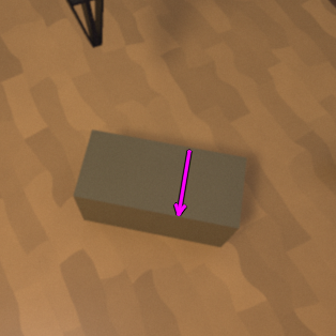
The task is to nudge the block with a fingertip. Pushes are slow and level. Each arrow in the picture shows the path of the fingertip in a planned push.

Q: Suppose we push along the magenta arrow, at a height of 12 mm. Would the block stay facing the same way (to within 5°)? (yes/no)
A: no
